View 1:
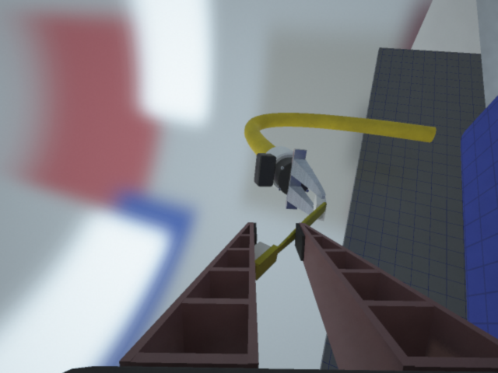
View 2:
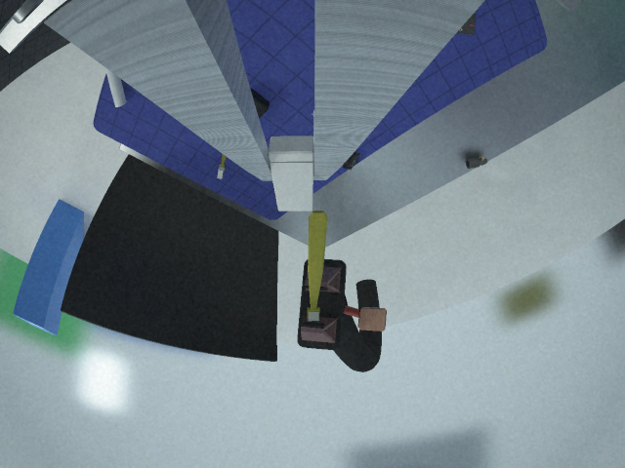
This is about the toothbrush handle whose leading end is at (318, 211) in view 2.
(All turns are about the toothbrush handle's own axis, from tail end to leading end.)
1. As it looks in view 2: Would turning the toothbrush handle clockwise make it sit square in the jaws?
yes
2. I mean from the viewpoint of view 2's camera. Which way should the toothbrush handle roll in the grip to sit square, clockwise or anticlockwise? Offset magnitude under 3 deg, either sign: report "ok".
clockwise
